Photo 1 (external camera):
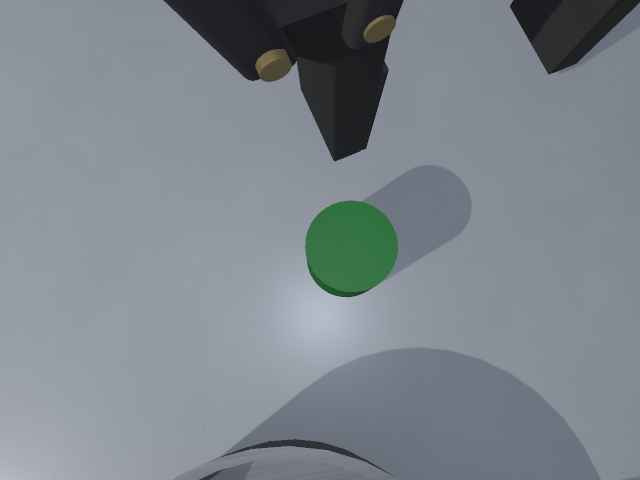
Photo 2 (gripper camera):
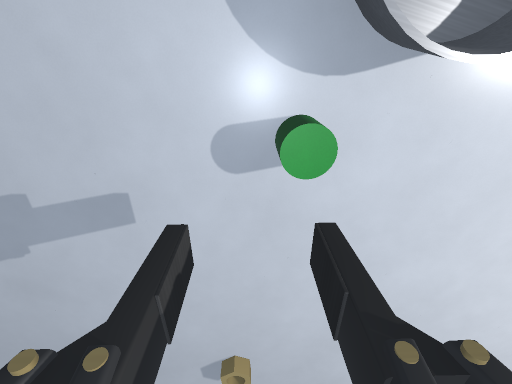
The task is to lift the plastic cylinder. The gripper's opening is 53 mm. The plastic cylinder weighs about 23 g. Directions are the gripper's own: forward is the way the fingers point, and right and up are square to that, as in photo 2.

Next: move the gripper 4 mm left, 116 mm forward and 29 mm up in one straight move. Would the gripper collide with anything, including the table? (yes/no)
yes

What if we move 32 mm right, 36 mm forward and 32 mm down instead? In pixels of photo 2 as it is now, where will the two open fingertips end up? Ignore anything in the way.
[260, 248] and [343, 247]

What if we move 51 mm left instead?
[73, 247] and [196, 245]

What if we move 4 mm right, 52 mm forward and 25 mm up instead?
[212, 154] and [302, 153]

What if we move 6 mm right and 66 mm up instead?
[184, 79] and [350, 79]
